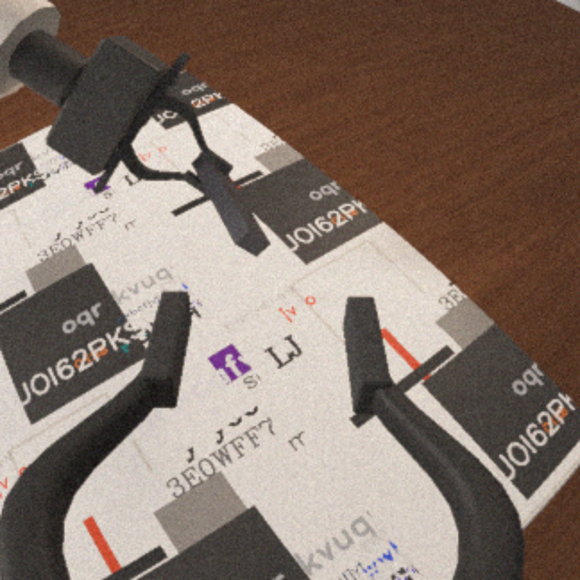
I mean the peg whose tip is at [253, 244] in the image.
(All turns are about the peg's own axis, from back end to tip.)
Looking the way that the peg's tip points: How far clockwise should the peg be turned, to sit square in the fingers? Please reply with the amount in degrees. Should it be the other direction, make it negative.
10

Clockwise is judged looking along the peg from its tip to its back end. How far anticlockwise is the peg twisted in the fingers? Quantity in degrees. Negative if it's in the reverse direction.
-10

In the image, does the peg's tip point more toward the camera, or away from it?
toward

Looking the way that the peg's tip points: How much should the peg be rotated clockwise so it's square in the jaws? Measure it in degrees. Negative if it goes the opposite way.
10
